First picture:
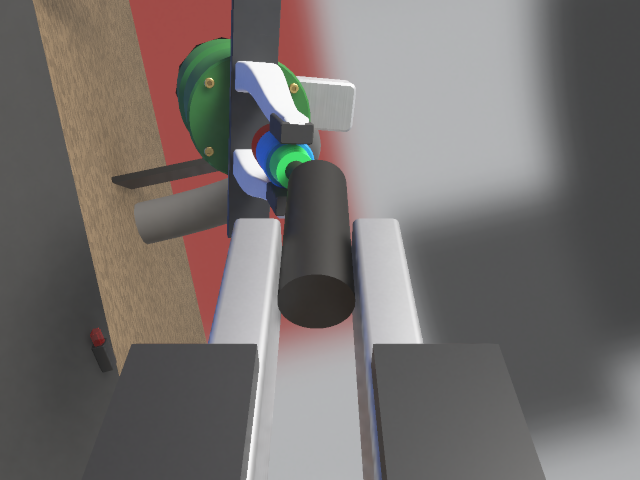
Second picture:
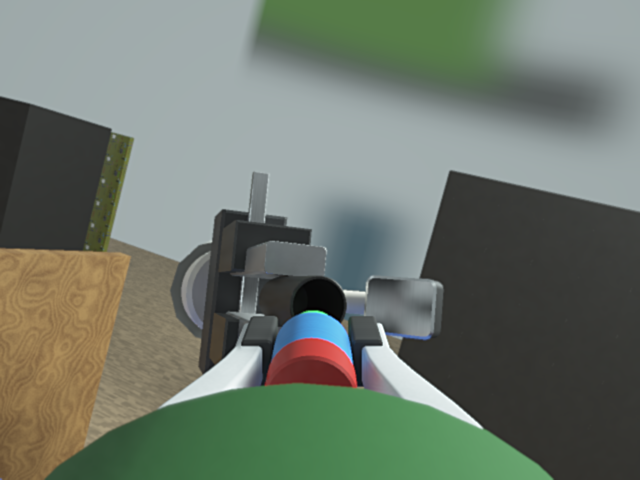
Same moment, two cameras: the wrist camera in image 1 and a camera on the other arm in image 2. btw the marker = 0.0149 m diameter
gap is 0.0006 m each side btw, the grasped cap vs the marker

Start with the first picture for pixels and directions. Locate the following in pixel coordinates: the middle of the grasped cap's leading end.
(317, 184)
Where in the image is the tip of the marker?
(299, 176)
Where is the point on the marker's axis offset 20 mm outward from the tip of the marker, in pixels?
(315, 194)
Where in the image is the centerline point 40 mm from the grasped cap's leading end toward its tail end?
(316, 273)
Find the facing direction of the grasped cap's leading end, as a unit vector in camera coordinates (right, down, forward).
[0.00, -0.63, 0.77]
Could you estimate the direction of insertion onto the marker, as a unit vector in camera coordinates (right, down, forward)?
[-0.27, -0.39, 0.88]
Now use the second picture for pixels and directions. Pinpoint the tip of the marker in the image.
(313, 327)
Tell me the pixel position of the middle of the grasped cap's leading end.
(318, 305)
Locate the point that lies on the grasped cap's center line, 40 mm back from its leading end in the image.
(287, 300)
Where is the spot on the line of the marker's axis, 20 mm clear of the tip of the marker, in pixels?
(314, 306)
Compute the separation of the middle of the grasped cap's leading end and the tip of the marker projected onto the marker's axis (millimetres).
14.6 mm
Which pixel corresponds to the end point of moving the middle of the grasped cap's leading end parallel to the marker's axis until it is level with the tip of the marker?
(318, 321)
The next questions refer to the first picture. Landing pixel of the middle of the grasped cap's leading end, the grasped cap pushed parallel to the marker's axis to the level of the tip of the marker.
(305, 171)
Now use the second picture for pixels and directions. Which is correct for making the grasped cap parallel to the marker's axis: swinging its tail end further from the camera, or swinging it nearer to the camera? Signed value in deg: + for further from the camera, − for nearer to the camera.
-15
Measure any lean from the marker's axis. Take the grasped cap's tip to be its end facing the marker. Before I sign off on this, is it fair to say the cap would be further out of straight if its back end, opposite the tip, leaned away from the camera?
Yes
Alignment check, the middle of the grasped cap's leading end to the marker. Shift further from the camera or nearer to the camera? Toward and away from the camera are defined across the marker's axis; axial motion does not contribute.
Further
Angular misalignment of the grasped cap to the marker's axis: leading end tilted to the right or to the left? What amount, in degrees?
Right, 16°
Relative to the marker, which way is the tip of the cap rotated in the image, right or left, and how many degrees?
Right, 16 degrees
